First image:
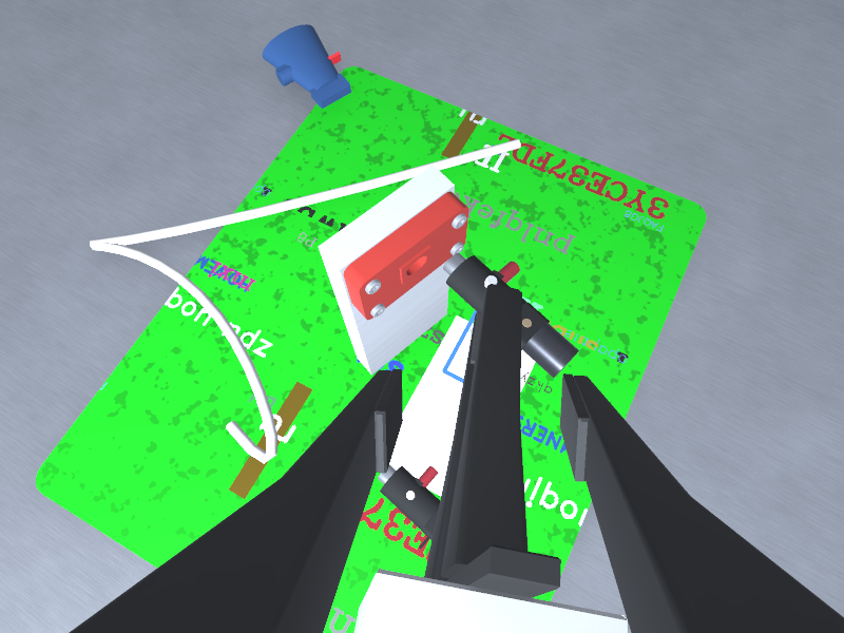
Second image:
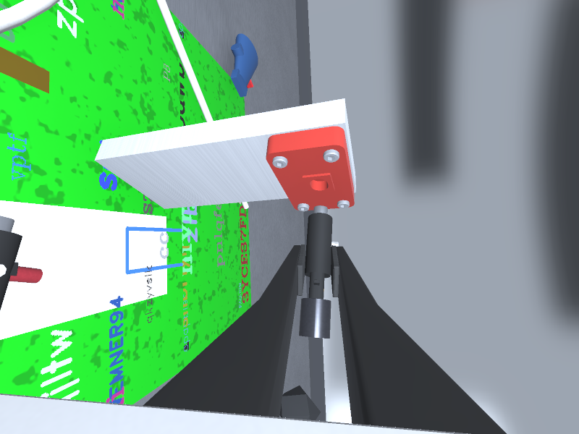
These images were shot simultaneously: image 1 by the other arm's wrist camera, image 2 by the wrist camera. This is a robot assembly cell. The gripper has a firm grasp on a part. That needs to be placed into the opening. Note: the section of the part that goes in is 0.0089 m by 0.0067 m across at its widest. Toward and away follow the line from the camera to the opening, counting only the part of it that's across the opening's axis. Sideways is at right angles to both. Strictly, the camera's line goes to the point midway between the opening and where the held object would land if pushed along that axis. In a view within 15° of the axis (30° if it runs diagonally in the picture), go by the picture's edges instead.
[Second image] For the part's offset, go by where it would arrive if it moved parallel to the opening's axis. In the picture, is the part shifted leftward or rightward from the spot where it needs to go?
It's shifted rightward.
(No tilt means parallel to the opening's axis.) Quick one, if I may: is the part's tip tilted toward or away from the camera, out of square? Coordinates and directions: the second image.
Toward
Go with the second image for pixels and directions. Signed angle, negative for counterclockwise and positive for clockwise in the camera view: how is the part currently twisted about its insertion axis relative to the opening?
11°
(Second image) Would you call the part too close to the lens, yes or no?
No
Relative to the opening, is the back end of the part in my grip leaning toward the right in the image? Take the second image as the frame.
No
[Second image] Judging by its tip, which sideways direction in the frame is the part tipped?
Right
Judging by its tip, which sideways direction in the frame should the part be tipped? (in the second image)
Left
